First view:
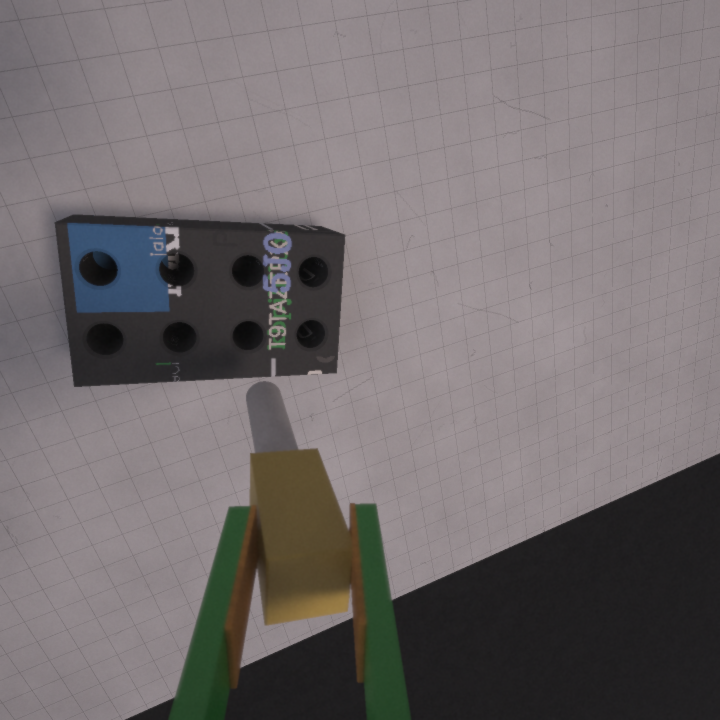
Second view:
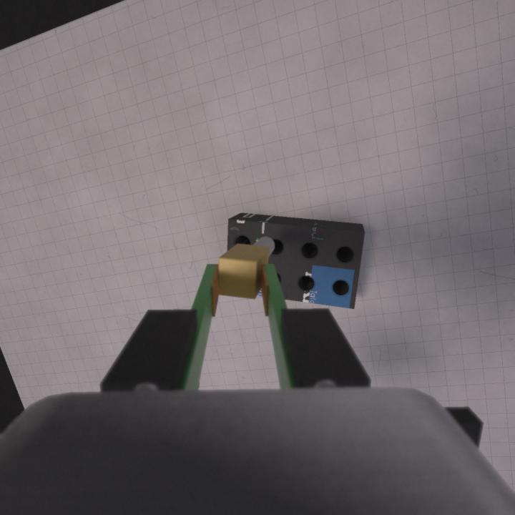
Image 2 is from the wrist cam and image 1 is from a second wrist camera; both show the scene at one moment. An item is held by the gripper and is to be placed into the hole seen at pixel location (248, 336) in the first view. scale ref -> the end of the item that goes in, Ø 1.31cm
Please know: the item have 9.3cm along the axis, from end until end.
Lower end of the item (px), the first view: (263,397)
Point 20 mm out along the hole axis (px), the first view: (255,350)
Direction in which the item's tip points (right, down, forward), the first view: [-0.27, -0.38, 0.88]
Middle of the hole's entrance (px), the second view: (275,247)
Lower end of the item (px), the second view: (265,245)
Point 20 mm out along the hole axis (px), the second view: (270,252)
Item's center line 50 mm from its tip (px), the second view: (253,260)
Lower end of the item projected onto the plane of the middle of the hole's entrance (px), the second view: (276,234)
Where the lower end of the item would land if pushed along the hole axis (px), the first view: (248,360)

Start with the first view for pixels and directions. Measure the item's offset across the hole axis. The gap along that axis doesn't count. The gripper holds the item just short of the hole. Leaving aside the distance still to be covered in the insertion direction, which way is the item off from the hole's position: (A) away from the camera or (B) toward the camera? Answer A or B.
A

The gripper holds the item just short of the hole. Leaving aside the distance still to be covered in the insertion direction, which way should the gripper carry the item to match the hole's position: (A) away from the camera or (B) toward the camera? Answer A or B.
B

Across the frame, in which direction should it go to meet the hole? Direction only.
right

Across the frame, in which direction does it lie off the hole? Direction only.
left

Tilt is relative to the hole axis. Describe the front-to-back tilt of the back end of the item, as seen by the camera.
Leaning away from the camera

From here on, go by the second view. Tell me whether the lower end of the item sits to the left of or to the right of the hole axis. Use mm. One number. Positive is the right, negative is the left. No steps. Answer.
0.6
